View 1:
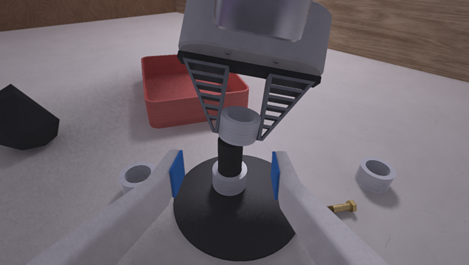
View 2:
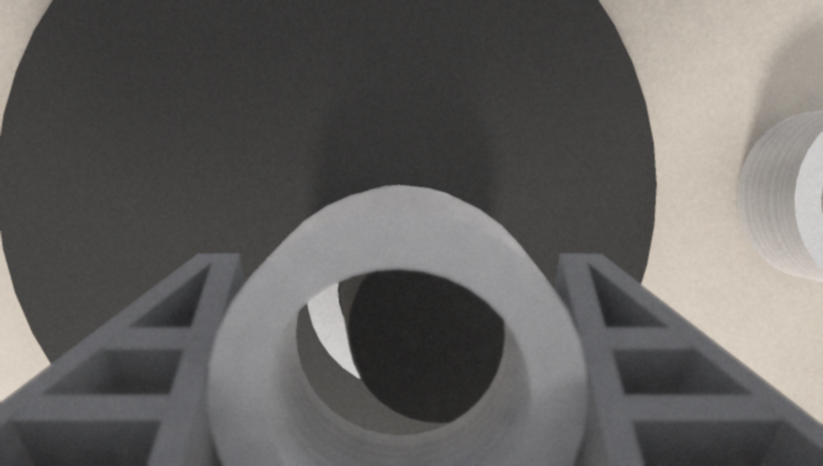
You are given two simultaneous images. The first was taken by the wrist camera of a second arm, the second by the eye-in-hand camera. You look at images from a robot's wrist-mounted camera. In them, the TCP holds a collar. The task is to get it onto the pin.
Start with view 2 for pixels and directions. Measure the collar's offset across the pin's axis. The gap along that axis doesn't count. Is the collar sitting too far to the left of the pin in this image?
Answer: Yes
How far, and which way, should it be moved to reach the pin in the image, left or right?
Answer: 5.2 mm right
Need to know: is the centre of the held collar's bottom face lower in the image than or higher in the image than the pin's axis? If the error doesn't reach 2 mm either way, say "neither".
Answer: neither
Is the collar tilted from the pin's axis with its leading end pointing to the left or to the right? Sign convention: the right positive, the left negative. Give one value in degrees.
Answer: 7
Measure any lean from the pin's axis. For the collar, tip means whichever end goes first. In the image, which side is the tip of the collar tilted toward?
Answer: Right
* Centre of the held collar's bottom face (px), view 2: (400, 336)
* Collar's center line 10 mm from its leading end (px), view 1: (239, 124)
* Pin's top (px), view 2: (443, 329)
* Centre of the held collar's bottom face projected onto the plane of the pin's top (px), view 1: (237, 140)
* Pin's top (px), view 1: (230, 139)
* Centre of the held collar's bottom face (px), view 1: (237, 135)
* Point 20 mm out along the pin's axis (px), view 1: (231, 118)
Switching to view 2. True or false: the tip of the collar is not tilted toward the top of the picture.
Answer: False
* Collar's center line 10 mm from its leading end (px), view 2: (399, 367)
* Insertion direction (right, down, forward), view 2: [-0.11, -0.07, 0.99]
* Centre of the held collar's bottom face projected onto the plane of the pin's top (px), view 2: (395, 326)
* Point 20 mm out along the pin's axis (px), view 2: (478, 374)
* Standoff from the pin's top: 5.4 mm
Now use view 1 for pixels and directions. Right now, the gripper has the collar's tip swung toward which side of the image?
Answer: Left
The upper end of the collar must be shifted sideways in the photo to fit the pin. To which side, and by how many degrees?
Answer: Left, 7°
